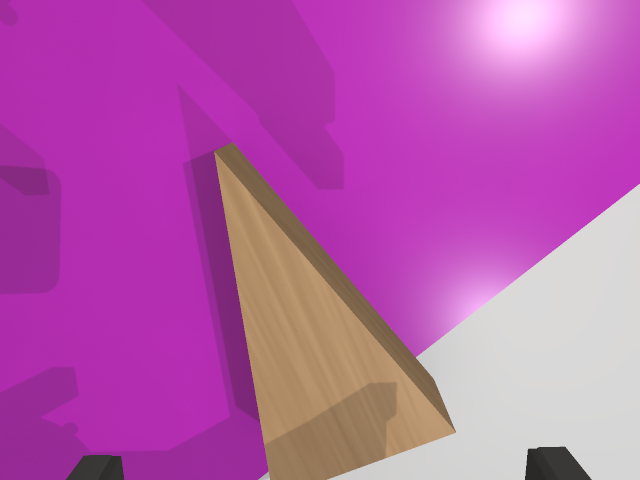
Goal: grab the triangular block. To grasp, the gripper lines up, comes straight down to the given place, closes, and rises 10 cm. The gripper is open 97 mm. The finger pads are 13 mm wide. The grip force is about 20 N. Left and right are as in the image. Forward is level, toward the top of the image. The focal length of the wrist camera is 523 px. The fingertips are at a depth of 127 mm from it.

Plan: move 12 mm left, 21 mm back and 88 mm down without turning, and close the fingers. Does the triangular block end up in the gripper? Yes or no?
No
